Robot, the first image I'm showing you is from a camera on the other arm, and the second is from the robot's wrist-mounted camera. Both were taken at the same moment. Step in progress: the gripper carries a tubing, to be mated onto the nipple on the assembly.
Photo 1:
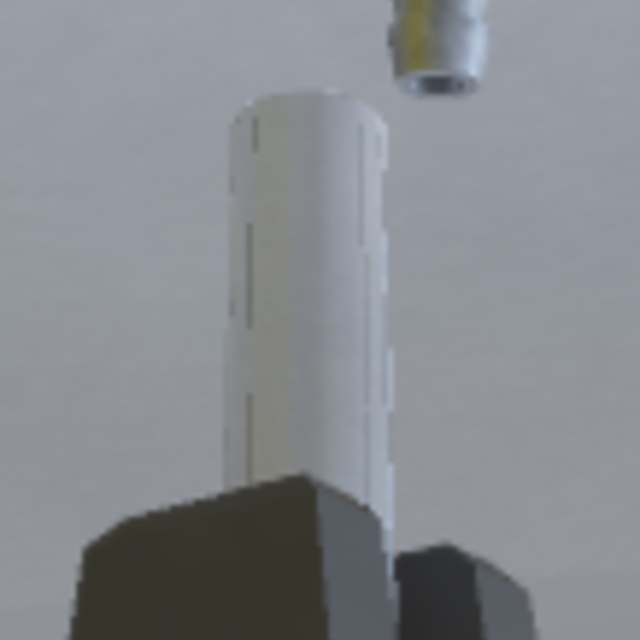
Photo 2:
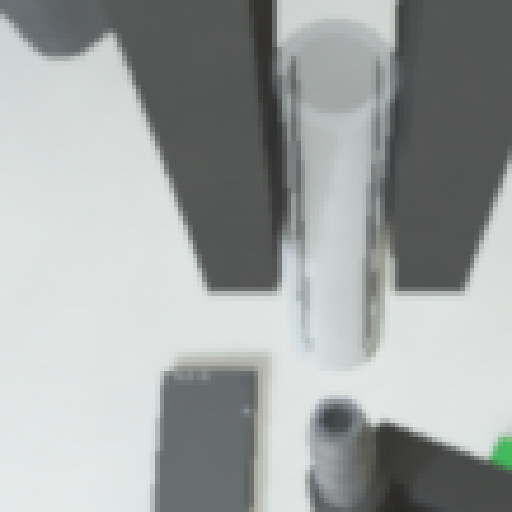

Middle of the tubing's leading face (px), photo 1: (307, 124)
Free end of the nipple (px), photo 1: (438, 85)
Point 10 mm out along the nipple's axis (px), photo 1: (435, 233)
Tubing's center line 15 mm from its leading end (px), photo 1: (308, 336)
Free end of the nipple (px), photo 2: (337, 419)
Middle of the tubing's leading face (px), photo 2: (336, 328)
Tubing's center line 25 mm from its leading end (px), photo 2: (336, 229)
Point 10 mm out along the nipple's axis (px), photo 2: (330, 376)
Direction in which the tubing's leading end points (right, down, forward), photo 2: [0.00, 0.45, 0.89]
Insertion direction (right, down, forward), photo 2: [0.07, 0.54, 0.84]
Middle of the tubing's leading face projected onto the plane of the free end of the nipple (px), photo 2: (336, 332)
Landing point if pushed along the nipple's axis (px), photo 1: (308, 113)
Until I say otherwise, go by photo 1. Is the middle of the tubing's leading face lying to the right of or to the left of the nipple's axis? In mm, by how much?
8.7 mm left
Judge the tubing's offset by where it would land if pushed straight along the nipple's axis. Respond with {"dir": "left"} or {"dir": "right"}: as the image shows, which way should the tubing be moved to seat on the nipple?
{"dir": "right"}
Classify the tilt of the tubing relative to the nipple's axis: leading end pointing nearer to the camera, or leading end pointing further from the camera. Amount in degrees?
7.1° further
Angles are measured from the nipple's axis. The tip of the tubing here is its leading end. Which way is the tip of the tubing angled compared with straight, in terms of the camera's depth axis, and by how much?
Away from the camera, 7.1°
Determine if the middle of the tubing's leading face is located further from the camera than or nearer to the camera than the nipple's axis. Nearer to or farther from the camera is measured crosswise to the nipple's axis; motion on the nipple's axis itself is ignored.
Further
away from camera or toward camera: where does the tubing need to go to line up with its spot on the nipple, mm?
toward camera, 5.9 mm
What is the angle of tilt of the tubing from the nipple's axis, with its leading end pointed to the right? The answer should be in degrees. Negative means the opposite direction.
-3.1
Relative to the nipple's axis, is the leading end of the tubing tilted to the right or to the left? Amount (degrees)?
3.1° left
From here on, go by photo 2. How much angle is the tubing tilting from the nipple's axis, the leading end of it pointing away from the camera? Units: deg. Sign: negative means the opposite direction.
7.0
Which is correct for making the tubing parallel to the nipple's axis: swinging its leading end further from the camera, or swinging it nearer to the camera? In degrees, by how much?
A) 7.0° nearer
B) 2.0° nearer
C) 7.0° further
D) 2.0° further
A
